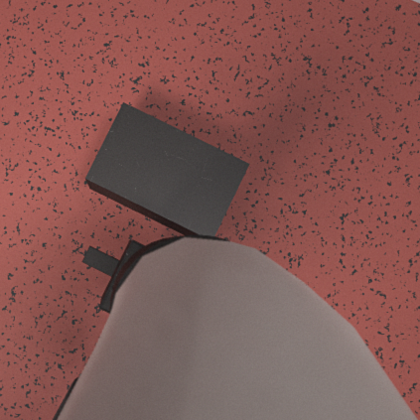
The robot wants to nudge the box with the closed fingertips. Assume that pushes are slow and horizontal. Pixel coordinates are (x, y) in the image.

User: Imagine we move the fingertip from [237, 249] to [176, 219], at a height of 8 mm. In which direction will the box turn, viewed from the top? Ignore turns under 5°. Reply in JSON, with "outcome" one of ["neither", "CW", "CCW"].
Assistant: {"outcome": "CW"}

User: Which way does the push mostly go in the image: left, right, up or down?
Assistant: left
